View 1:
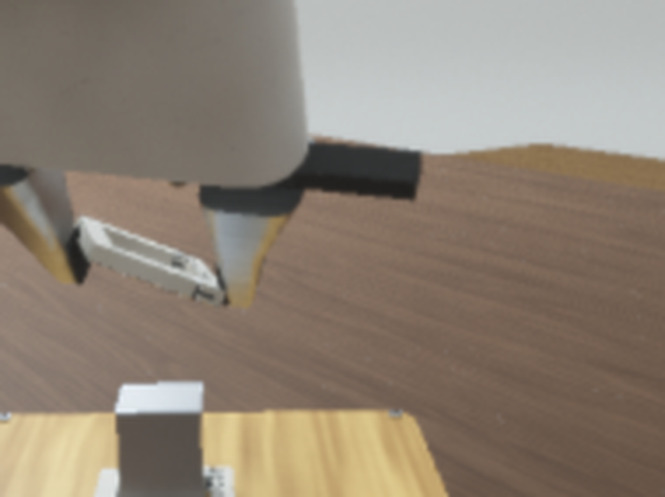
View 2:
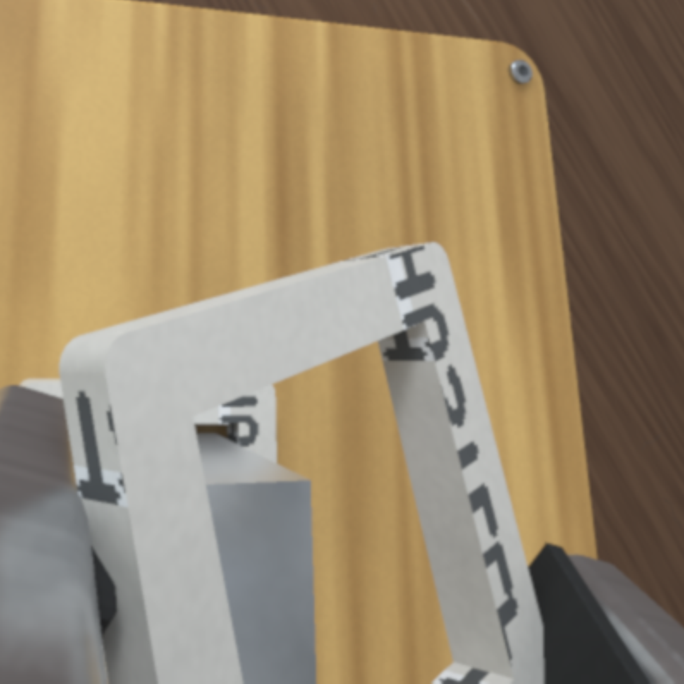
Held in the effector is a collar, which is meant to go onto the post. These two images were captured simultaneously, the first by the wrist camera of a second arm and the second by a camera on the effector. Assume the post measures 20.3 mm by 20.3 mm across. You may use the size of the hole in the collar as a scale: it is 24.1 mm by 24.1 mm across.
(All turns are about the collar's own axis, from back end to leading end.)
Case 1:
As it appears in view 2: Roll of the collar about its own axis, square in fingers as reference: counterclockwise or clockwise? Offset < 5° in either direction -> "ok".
Counterclockwise
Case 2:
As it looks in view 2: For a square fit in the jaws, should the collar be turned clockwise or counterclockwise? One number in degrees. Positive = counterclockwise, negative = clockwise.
-30
